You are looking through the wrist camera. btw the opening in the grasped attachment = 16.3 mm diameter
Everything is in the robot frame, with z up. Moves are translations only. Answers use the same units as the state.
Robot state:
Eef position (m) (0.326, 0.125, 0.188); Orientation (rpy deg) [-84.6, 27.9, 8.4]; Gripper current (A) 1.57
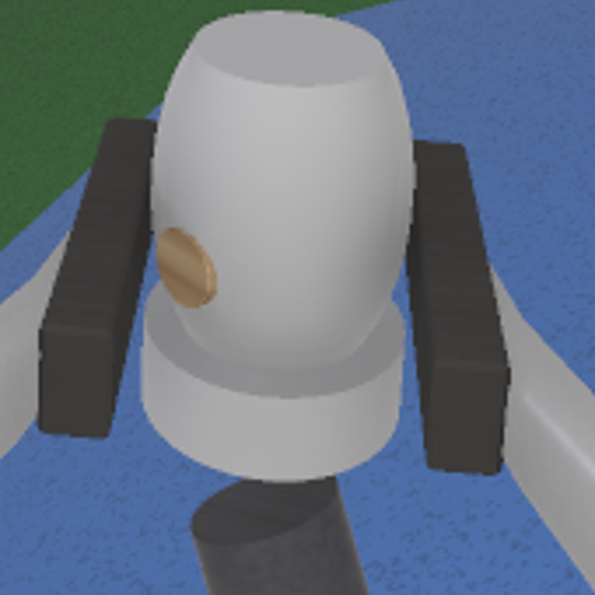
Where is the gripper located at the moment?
(0.326, 0.125, 0.188)
